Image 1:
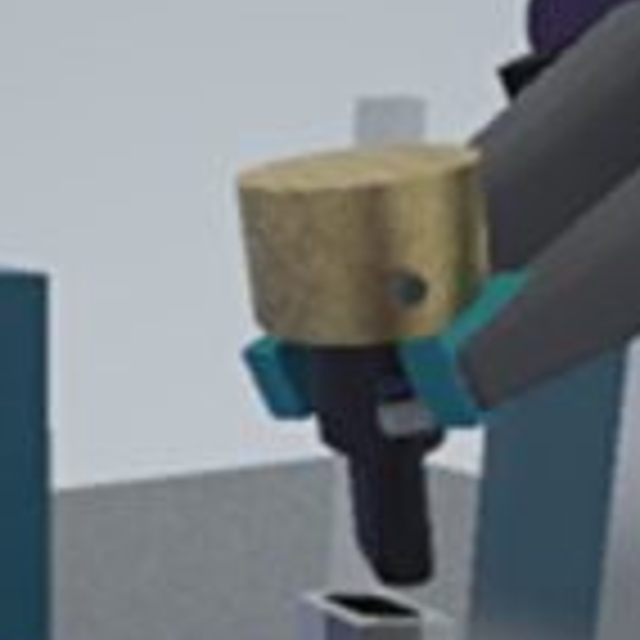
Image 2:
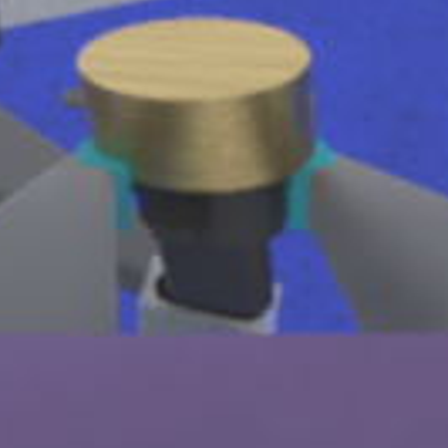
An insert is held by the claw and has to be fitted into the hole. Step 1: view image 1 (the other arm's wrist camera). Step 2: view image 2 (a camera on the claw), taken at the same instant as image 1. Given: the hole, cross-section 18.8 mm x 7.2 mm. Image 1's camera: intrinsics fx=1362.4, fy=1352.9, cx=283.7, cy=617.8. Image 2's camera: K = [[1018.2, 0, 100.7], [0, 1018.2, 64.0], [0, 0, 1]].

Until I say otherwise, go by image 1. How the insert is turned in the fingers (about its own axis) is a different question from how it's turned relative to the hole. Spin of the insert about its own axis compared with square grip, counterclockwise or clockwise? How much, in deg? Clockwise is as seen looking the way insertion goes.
25° clockwise

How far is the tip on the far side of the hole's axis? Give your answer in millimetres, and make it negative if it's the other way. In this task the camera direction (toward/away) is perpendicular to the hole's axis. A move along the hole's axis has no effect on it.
3.1

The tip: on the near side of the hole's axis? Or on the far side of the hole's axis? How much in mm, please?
3.1 mm to the far side

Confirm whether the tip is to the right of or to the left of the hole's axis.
right

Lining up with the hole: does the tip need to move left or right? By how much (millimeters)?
2.6 mm left

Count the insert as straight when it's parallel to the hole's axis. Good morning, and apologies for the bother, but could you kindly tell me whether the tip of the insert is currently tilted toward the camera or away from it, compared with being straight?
Away

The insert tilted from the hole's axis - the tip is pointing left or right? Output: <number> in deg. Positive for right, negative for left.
6

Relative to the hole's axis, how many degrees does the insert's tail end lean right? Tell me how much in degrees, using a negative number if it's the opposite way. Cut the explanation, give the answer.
-6

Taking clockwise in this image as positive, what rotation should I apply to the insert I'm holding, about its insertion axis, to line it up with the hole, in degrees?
-8°

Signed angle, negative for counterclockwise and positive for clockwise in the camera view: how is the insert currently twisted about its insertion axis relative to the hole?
8°
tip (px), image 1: (394, 560)
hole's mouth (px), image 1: (371, 605)
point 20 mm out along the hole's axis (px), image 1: (373, 429)
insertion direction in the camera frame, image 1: [0.00, 0.99, 0.17]
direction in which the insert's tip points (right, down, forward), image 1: [0.13, 0.90, 0.41]
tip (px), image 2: (220, 296)
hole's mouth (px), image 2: (210, 294)
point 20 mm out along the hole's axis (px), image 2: (218, 216)
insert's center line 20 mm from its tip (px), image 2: (207, 194)
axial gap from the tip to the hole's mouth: 4.8 mm
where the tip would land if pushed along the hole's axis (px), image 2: (218, 313)
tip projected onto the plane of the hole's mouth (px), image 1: (393, 601)
